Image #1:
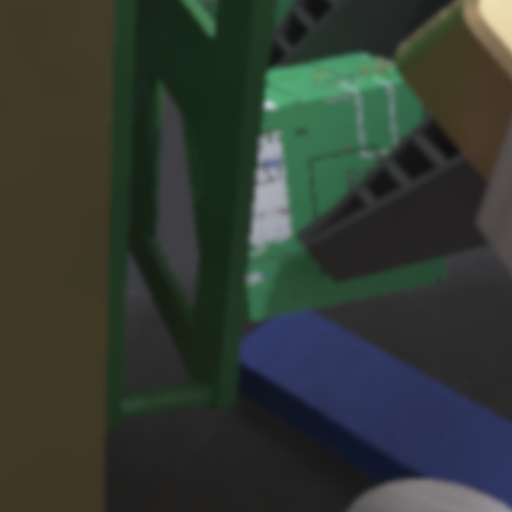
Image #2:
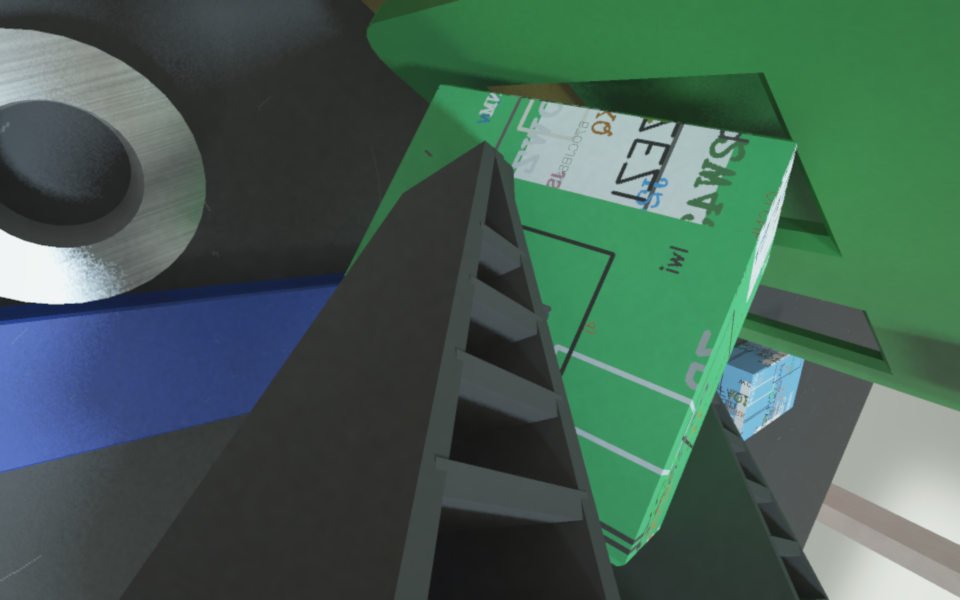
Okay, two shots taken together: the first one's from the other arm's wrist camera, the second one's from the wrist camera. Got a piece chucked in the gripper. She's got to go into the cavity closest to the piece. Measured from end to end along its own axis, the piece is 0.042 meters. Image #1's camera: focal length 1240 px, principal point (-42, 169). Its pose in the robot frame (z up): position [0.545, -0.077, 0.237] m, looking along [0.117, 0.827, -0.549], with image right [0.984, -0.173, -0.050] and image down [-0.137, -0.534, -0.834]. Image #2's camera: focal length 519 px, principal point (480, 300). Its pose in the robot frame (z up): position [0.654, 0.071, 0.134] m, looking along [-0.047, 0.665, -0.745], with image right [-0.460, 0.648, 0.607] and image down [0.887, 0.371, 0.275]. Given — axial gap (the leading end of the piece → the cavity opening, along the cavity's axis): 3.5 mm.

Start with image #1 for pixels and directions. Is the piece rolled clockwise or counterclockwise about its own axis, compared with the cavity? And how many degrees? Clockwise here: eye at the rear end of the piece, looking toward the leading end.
Clockwise, 19°

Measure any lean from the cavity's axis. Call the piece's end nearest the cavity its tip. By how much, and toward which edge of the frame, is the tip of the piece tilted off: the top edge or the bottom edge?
3° toward the bottom edge

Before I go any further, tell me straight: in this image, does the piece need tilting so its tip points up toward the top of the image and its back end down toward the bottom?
Yes

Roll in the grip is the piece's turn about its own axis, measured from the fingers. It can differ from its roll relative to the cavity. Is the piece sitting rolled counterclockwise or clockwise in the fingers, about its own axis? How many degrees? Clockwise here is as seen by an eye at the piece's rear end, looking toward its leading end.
Clockwise, 19°

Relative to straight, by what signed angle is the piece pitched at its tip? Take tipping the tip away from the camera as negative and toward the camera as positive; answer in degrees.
-3°

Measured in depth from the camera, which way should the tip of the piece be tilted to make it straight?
Toward the camera

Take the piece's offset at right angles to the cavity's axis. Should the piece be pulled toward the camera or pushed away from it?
pushed

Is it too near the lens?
Yes
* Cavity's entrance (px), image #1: (188, 196)
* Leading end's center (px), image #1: (211, 200)
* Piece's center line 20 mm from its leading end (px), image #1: (302, 182)
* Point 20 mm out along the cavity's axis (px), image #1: (278, 183)
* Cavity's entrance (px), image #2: (631, 167)
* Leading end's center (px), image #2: (613, 174)
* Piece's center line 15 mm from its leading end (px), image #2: (570, 270)
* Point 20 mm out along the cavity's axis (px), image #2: (570, 287)
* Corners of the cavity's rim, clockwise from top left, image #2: (464, 96), (747, 87), (823, 248), (578, 203)
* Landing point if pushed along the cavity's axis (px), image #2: (625, 152)
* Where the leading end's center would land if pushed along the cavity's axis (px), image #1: (194, 202)
